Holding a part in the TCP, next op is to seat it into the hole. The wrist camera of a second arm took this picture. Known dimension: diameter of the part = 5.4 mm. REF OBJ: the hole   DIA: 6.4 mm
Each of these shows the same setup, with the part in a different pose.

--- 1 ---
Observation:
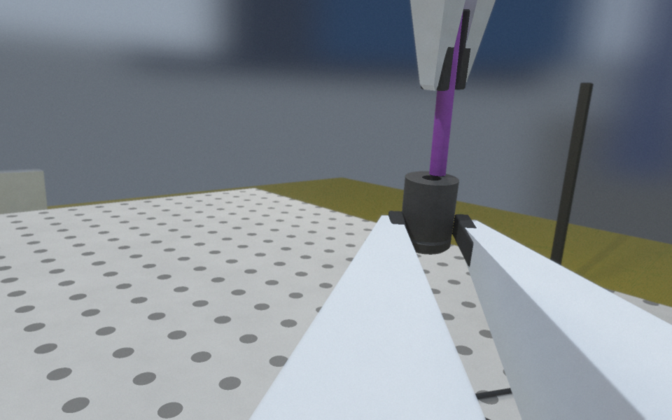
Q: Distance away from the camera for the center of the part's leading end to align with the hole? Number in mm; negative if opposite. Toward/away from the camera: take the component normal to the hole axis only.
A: -4.0
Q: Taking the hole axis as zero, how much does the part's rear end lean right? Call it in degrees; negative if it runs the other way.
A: -1
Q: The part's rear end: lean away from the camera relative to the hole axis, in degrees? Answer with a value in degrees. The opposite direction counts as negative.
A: 1
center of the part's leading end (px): (437, 174)
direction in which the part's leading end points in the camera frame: [-0.02, 0.95, 0.31]

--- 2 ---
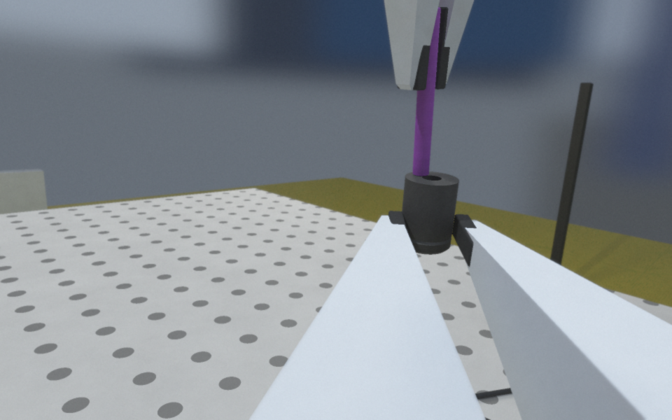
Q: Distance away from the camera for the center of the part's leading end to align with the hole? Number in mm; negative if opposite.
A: -2.5
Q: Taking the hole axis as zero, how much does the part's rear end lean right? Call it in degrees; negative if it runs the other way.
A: -2
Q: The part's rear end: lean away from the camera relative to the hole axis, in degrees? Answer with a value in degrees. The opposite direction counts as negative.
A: -4
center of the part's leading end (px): (420, 174)
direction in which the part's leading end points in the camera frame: [0.02, 0.92, 0.39]

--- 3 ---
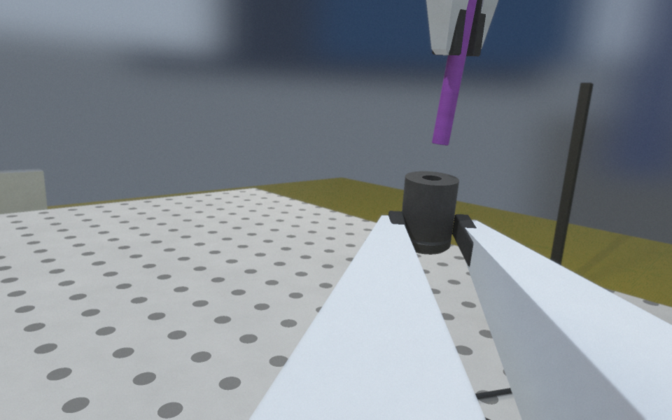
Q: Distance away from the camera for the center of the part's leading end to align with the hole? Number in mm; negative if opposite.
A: -2.8
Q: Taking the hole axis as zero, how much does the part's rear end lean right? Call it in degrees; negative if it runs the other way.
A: 4
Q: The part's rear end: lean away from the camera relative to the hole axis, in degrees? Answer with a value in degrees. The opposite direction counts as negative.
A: 8
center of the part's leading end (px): (440, 144)
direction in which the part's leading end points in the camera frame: [-0.13, 0.96, 0.23]

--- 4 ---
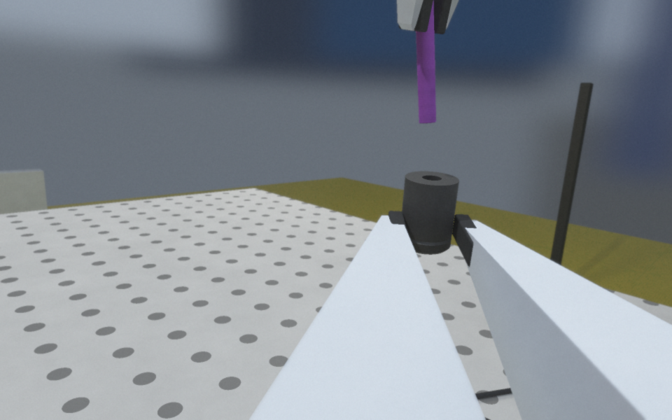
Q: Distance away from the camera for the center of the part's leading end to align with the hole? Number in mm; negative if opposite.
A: -2.3
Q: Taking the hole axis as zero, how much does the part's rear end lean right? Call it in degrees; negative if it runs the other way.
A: -8
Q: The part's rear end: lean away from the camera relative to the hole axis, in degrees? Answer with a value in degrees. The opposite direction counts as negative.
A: 4
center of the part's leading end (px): (427, 122)
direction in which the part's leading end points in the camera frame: [0.08, 0.97, 0.24]

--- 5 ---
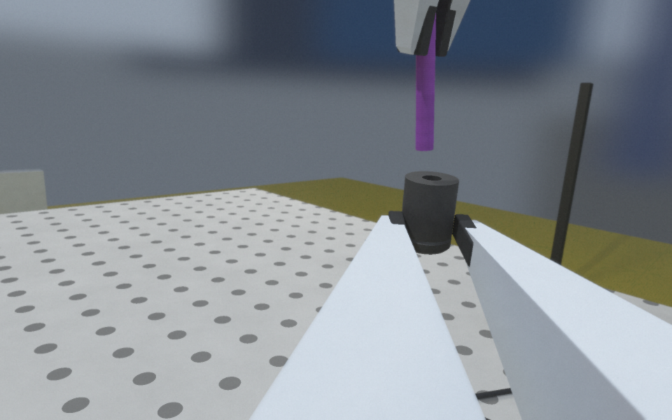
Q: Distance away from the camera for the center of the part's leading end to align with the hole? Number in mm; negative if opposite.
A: 7.2
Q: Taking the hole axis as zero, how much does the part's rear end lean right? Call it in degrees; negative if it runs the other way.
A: -5
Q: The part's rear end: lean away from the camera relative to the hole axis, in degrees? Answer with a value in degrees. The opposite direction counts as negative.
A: 2
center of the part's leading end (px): (424, 149)
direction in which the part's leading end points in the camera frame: [0.05, 0.96, 0.29]

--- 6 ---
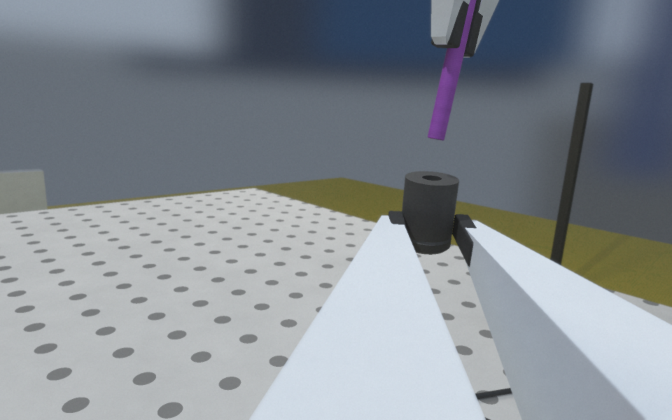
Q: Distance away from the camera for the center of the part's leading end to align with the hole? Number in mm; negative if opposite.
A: -2.0
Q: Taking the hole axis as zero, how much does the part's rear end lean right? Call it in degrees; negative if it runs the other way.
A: 6
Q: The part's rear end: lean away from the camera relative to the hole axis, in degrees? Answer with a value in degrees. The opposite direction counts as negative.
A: 11
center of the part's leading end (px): (435, 139)
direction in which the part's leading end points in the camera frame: [-0.18, 0.97, 0.18]

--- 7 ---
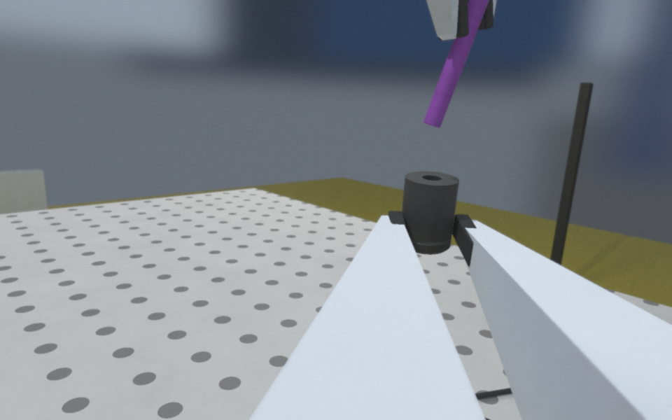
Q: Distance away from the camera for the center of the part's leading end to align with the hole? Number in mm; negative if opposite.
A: 2.6
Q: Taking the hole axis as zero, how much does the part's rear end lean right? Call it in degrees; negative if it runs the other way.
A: 15
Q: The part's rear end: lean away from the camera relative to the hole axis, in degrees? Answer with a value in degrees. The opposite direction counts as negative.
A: 10
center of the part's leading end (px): (431, 125)
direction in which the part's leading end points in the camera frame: [-0.32, 0.92, 0.22]

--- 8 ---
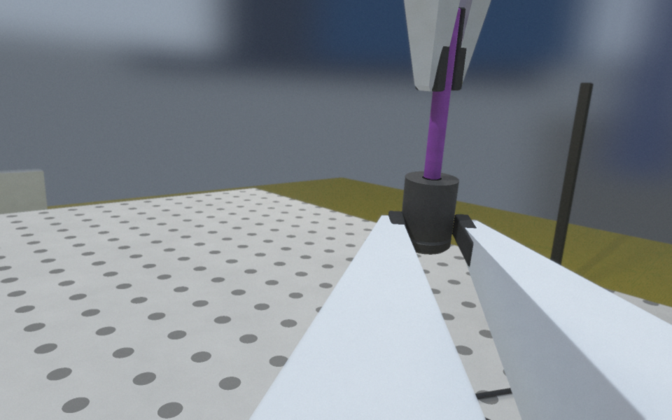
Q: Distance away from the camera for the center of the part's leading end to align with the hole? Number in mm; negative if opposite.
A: 0.0
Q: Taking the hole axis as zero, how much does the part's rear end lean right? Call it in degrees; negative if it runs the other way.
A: 0
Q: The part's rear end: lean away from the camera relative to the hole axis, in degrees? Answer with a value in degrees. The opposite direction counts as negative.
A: 0
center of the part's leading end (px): (431, 177)
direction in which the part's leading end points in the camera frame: [-0.03, 0.94, 0.34]
